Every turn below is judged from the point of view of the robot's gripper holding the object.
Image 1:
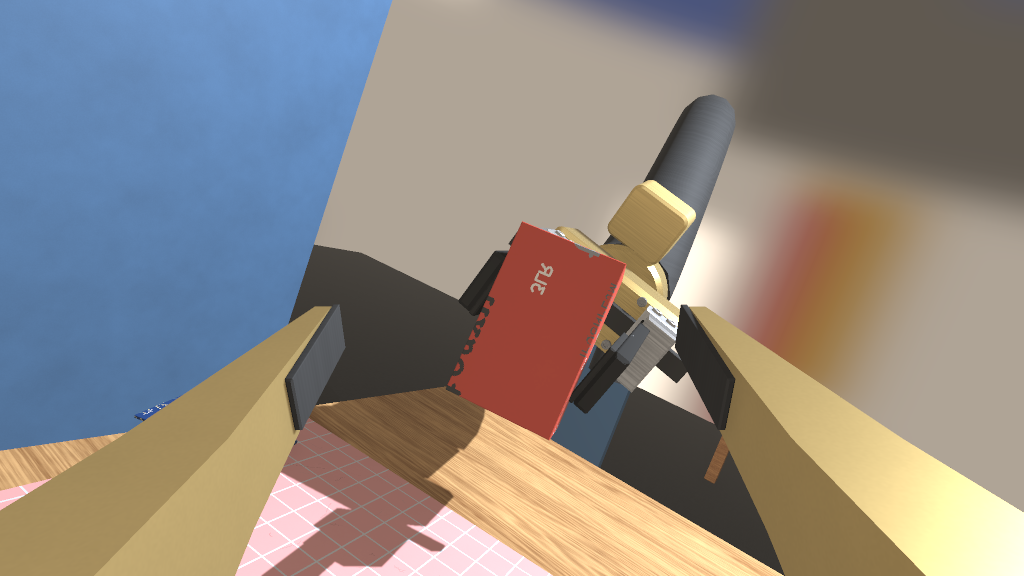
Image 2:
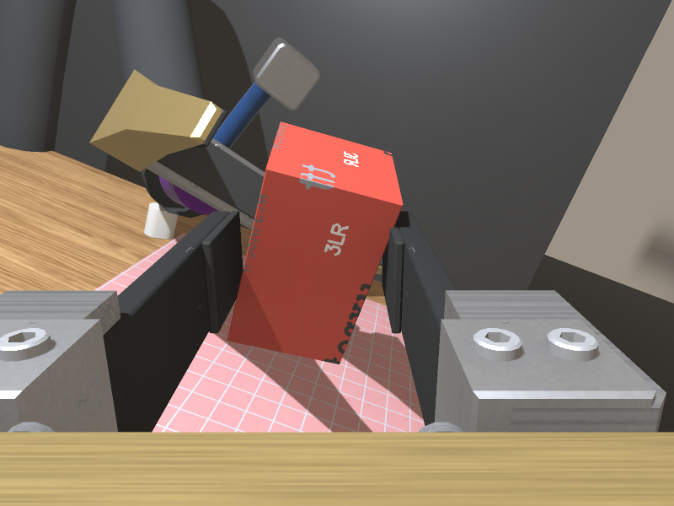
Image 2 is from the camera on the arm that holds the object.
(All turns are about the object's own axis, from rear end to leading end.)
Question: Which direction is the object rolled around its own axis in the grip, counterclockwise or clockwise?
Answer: clockwise
